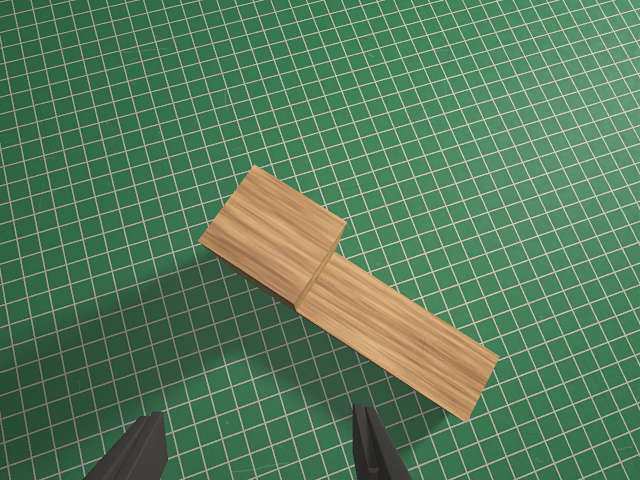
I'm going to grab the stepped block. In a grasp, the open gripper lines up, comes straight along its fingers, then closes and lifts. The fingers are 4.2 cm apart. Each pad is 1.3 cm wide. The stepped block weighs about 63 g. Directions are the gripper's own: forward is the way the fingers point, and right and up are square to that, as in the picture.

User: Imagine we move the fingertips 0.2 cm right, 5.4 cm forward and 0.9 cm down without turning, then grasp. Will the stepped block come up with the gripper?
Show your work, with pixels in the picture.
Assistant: Open fingertips: (224, 354) and (339, 350)
Their height above the table: 3.0 cm
Way in: clear.
Between the pads: nothing. They close 1.1 cm to the side of it.
Answer: No
